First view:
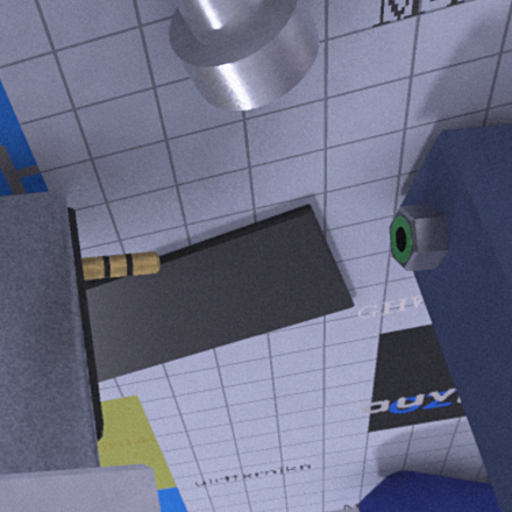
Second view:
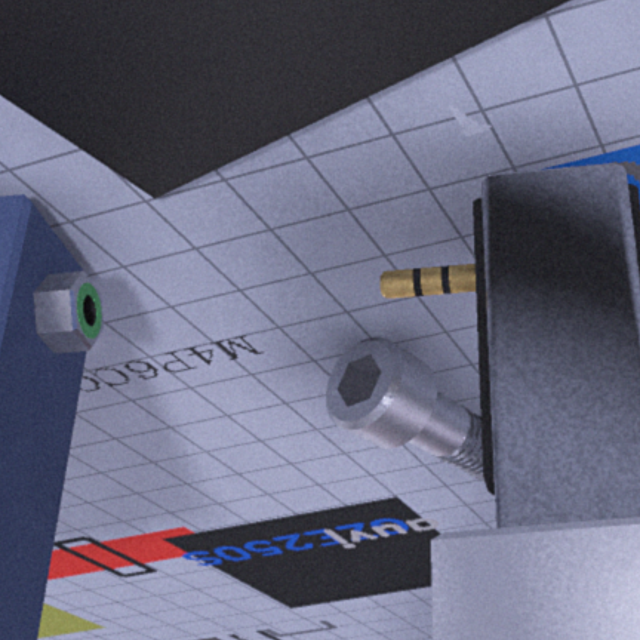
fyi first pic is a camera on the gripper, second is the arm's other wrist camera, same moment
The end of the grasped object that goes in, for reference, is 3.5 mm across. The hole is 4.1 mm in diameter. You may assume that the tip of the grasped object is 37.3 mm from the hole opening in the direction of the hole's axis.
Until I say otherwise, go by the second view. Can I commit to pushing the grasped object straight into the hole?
Yes. It's lined up and straight, so slide it straight in.
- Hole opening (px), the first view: (401, 239)
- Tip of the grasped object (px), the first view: (158, 261)
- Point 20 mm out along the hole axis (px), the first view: (270, 250)
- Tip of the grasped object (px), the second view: (381, 285)
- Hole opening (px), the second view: (89, 310)
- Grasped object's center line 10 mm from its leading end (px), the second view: (461, 278)
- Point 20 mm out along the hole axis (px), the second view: (245, 297)
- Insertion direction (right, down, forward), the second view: [-1.00, 0.08, 0.05]
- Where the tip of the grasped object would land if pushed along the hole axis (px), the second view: (88, 310)
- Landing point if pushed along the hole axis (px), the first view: (400, 240)
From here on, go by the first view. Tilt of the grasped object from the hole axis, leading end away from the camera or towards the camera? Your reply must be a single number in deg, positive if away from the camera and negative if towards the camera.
0.1
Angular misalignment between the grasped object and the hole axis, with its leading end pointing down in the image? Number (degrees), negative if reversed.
-0.2
